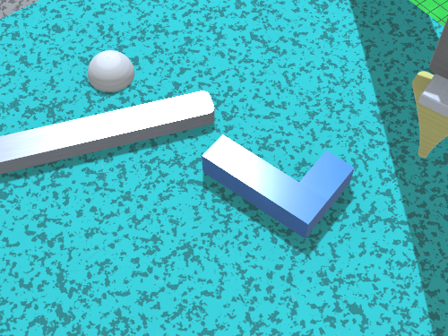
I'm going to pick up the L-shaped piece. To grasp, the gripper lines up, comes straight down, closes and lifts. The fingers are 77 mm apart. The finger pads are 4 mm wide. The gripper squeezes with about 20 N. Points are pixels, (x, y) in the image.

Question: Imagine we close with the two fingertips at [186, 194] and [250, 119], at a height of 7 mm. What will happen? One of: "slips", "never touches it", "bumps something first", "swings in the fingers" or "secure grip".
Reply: secure grip
